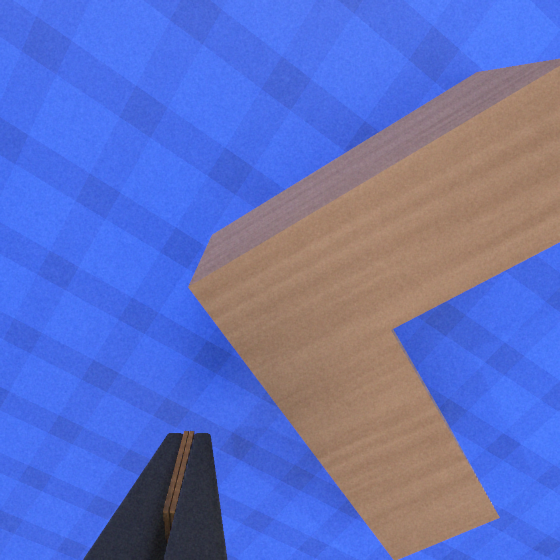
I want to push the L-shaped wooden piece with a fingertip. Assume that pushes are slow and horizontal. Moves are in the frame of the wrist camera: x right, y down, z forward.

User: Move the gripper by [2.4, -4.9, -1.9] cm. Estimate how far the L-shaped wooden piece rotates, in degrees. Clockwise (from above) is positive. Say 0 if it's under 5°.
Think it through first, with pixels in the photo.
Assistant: The push goes from [190, 447] to [280, 256].
In the photo, it goes mostly up.
The center of mass is at [376, 315].
The push's line passes left of the center of mass.
Pushing up, left of the center of mass, turns it clockwise.
Answer: 24

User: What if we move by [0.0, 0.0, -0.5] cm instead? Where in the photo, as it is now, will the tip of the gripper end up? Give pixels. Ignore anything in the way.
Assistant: [186, 455]
